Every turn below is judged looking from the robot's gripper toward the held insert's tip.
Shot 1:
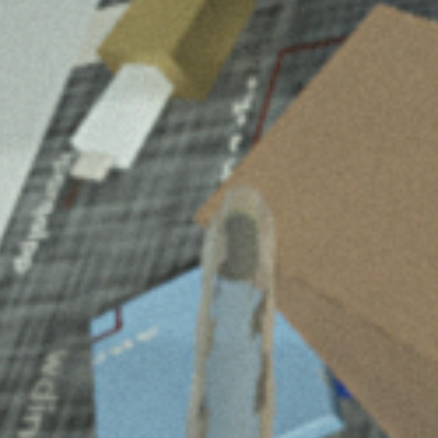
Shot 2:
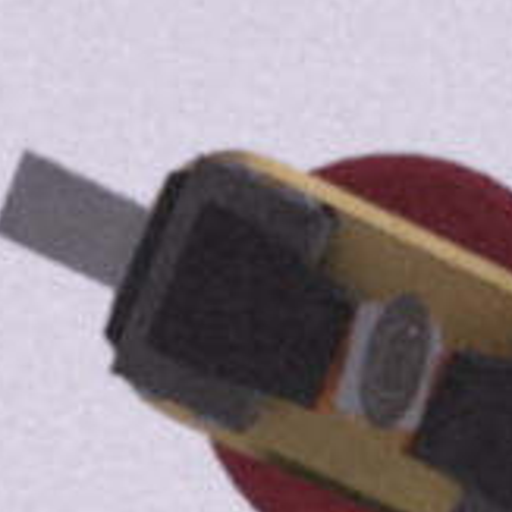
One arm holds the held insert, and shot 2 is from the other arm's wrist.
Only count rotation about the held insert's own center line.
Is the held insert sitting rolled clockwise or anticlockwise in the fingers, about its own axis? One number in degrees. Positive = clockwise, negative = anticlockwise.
9.4

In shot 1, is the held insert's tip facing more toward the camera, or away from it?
away
